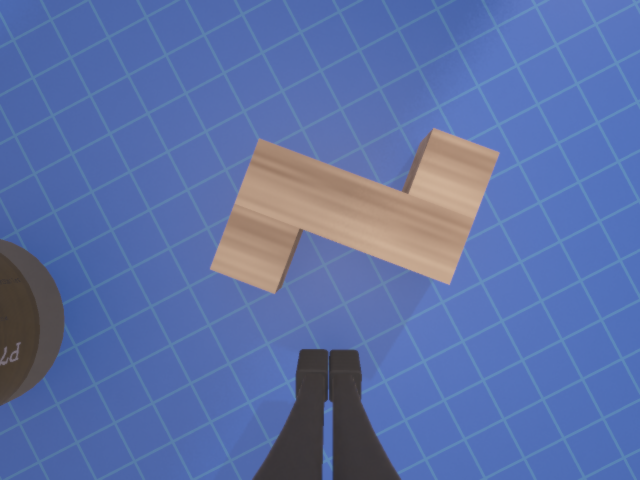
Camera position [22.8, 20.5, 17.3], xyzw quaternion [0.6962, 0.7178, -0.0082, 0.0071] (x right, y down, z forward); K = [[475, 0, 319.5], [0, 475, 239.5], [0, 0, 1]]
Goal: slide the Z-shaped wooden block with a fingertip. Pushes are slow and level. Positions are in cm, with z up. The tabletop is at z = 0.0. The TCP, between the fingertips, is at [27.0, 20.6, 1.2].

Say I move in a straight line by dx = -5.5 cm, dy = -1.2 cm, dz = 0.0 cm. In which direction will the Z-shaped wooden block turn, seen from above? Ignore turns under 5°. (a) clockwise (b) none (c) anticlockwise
a
